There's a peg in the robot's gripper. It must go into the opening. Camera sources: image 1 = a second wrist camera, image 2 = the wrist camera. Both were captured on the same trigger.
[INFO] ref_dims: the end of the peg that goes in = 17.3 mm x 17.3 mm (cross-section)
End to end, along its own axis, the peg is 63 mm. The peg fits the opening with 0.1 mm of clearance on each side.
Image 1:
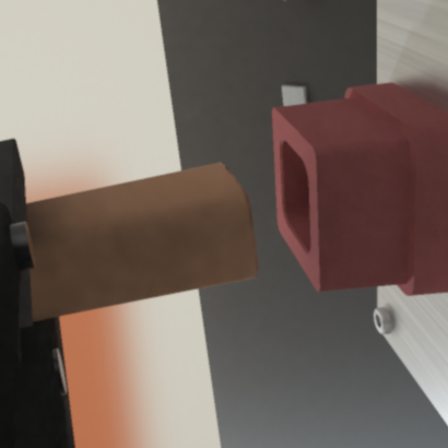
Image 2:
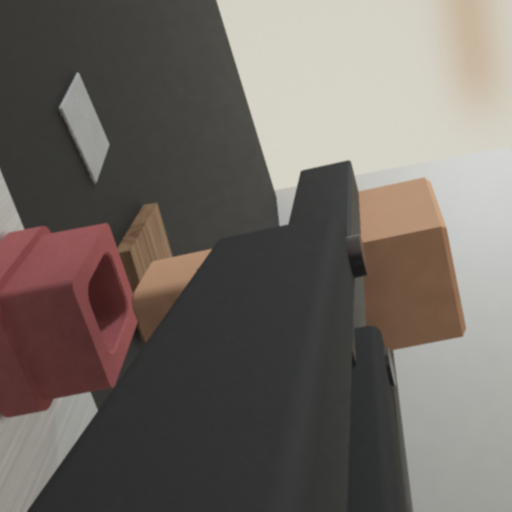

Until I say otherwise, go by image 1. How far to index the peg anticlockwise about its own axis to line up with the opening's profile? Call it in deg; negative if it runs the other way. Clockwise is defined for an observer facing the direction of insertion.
3
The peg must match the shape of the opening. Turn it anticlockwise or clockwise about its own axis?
anticlockwise
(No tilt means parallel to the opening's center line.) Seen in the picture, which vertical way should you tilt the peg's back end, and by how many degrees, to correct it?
Up, 6°
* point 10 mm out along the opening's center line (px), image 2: [154, 292]
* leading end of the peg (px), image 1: [240, 217]
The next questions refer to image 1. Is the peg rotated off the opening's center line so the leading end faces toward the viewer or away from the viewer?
away
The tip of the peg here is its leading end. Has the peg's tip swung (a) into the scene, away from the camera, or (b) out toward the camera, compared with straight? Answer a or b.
a
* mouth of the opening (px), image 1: [294, 194]
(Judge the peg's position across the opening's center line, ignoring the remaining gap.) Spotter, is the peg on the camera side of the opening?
Yes
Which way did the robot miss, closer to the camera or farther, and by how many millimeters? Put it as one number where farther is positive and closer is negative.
-6.7 mm
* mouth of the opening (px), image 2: [109, 301]
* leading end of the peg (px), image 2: [153, 311]
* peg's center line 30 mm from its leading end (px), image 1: [76, 251]
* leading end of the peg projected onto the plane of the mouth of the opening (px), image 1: [306, 210]
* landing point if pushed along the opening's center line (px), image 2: [100, 321]
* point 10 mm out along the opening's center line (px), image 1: [239, 200]
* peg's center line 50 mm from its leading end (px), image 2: [383, 264]
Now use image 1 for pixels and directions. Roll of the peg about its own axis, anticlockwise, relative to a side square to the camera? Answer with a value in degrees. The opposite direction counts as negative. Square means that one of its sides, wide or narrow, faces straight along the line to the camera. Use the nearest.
-30
